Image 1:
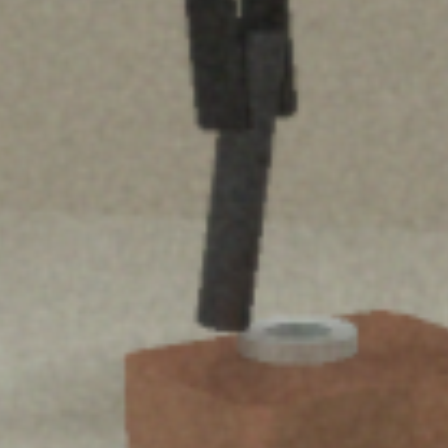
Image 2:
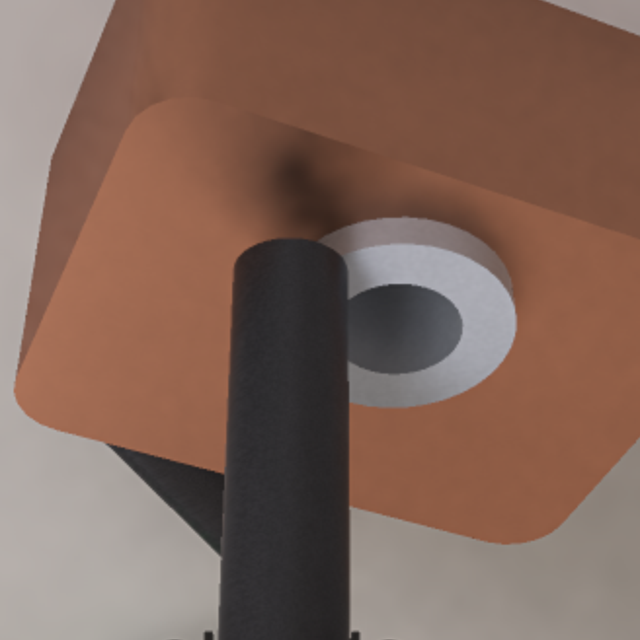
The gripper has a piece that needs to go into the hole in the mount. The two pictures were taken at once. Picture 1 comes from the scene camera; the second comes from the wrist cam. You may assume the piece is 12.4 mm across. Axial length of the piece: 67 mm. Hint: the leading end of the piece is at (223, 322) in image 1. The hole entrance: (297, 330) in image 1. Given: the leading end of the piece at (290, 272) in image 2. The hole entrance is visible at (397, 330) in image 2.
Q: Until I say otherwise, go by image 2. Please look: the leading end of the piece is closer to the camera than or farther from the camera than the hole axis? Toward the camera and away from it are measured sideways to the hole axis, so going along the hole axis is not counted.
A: Closer

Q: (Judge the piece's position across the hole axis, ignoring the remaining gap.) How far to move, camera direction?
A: 13 mm away from the camera.

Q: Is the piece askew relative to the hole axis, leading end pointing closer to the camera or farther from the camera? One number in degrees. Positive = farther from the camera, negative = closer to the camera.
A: -9

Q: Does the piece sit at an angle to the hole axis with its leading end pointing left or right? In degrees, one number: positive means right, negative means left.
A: 1

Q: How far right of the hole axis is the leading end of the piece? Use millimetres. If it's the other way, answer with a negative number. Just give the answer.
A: -12
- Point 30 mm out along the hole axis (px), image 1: (297, 196)
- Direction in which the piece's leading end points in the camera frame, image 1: [-0.12, 0.86, 0.49]
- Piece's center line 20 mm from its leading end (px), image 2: (287, 431)
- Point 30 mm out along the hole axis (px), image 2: (409, 542)
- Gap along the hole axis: 3 mm
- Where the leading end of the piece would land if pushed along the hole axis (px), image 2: (290, 254)
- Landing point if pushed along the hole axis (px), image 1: (223, 334)

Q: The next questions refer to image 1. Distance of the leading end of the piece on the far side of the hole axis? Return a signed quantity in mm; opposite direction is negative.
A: -3

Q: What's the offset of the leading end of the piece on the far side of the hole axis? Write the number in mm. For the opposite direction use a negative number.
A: -3

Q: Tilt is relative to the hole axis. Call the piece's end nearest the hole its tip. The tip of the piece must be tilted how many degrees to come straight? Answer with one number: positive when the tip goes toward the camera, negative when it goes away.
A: +6°

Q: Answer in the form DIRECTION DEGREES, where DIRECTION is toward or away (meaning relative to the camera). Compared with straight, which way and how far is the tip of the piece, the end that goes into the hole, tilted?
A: away 6
